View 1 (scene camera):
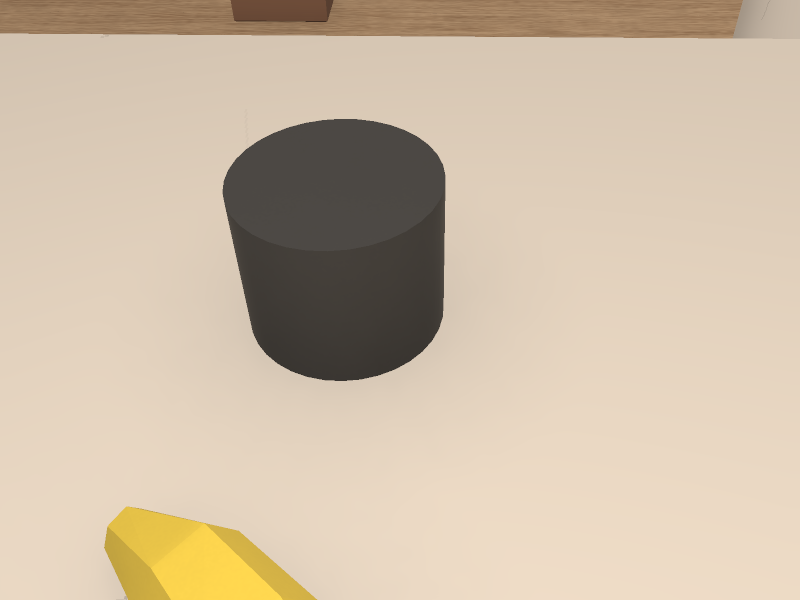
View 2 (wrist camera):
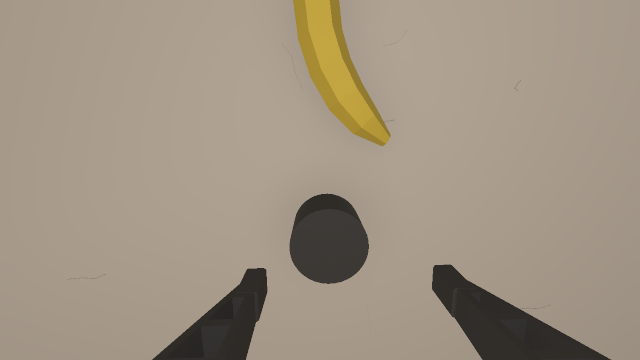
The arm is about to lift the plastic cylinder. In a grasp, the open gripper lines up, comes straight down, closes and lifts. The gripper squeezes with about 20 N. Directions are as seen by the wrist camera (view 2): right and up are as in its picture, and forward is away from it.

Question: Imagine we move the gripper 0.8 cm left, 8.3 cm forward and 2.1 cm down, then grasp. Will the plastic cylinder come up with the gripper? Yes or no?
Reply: No

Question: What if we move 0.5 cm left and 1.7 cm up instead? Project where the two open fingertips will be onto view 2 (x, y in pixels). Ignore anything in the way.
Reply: (255, 240) and (420, 237)

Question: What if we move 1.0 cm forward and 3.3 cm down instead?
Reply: (271, 344) and (423, 340)

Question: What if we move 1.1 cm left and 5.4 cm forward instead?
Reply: (266, 249) and (379, 247)

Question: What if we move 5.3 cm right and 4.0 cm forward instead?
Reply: (372, 255) and (495, 252)

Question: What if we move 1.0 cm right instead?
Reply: (290, 280) and (454, 277)

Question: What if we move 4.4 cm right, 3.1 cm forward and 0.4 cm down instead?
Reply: (358, 265) and (488, 263)

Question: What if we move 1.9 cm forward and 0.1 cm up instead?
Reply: (274, 264) and (416, 261)

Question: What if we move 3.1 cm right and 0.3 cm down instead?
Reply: (339, 287) and (503, 284)
